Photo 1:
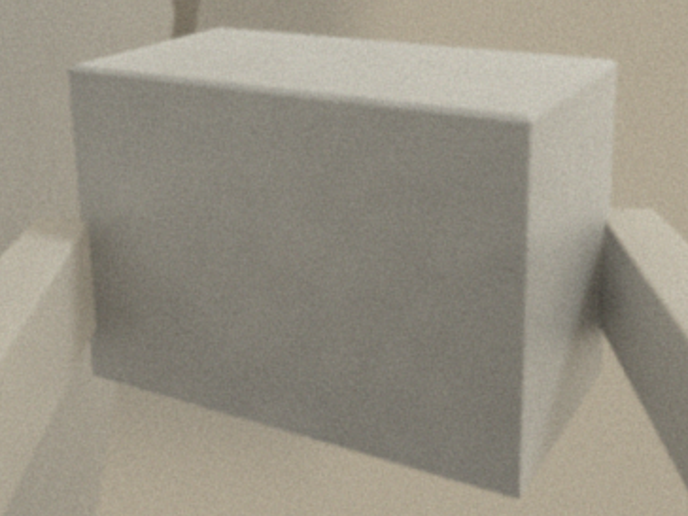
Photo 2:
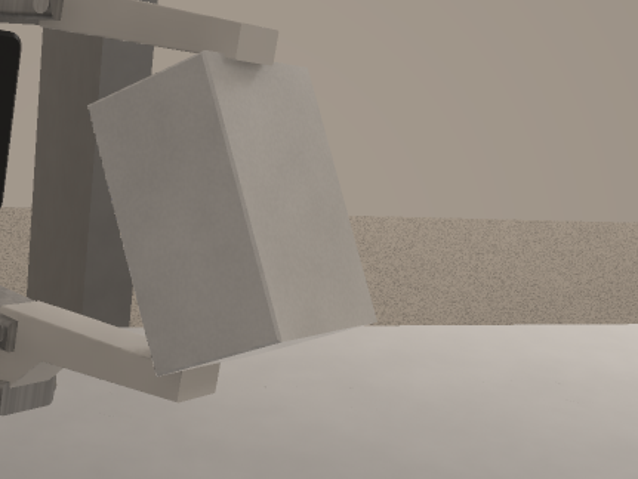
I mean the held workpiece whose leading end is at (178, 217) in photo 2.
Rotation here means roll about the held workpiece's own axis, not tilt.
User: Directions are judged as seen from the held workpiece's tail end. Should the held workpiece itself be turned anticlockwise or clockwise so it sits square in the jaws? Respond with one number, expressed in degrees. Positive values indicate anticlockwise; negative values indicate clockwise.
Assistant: 29

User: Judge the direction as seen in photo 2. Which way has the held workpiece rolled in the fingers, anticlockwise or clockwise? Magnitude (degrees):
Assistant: Anticlockwise, 29 degrees

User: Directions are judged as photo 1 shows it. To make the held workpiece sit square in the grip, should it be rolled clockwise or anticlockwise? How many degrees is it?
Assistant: Anticlockwise, 29 degrees
